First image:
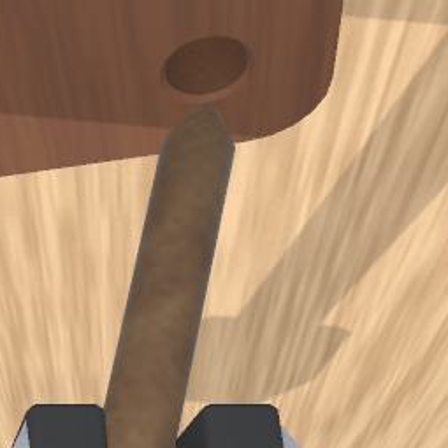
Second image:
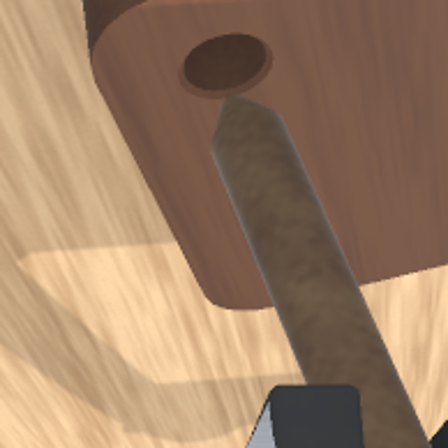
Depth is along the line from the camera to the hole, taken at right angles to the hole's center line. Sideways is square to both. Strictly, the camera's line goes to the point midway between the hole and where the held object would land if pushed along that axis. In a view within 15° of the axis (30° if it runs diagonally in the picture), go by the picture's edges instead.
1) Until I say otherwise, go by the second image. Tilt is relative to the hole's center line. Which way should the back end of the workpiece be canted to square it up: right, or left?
It should be canted left.
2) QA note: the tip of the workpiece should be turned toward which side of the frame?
Right
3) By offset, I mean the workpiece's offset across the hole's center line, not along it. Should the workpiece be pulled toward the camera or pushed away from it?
pushed
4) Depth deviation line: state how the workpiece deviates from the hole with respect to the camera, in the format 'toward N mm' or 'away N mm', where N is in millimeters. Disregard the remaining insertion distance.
toward 0.6 mm
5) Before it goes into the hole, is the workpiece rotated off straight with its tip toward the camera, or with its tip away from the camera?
It's rotated with its tip away from the camera.
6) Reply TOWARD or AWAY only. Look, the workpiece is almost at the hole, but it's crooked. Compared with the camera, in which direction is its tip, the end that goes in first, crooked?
AWAY
